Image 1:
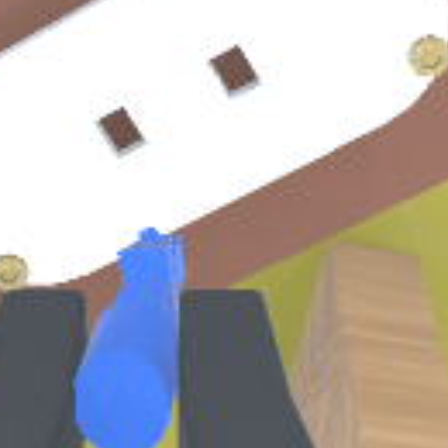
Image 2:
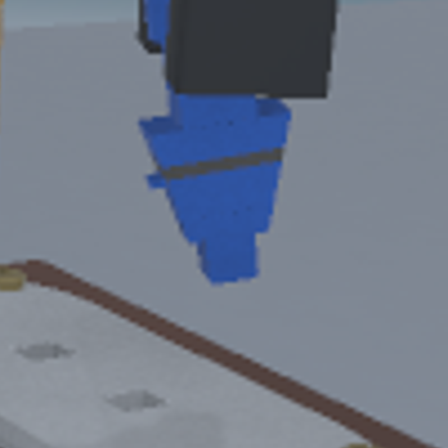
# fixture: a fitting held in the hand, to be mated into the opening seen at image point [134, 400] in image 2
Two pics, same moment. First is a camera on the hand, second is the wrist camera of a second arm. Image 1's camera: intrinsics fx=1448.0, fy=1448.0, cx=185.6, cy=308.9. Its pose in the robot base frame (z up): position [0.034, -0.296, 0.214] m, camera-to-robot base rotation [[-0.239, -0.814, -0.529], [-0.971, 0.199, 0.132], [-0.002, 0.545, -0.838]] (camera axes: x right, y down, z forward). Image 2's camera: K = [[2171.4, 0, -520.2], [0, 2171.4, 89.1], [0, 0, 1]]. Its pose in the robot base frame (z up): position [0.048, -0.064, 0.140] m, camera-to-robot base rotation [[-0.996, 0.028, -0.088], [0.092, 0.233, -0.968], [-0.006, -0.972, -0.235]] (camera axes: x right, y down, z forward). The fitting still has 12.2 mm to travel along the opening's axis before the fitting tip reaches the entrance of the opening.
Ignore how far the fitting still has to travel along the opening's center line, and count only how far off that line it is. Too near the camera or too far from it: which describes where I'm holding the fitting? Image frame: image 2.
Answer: Too far from it.
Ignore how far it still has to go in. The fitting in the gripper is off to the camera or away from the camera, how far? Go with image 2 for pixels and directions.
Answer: Away from the camera, 7.5 mm.
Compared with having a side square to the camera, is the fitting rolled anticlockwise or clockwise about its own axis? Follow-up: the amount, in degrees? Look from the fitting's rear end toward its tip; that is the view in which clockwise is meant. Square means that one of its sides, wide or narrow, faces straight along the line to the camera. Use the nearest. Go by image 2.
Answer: Can't tell exactly from this view: somewhere between 12° clockwise and 29° anticlockwise. A closer look or another angle would help.
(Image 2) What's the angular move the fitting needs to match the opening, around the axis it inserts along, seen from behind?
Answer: 23 degrees counterclockwise
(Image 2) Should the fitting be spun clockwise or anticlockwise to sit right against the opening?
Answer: anticlockwise
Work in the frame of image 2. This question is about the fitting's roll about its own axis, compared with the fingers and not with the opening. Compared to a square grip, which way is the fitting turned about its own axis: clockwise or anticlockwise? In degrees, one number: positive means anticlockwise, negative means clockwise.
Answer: 6
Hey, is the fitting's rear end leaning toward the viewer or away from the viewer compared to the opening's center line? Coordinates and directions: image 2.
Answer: toward
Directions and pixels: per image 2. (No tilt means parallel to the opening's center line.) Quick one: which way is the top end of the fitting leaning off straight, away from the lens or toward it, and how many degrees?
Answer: Toward the lens, 7°
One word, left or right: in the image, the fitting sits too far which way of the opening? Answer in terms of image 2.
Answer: right
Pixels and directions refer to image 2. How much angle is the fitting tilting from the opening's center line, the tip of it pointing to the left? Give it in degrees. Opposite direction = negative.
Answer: -9
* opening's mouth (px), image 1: x=120, y=133
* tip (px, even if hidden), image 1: x=167, y=253
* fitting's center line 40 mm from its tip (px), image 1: x=121, y=403
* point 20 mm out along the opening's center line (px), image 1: x=113, y=214
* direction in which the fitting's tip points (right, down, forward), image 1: [0.10, -0.39, 0.92]
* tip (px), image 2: x=229, y=275
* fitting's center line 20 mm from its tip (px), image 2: x=211, y=98
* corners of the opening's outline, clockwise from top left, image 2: x=98, y=397, x=144, y=389, x=171, y=403, x=125, y=411
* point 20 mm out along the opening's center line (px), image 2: x=147, y=216
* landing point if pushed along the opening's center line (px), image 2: x=220, y=384
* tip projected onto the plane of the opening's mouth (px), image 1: x=169, y=203
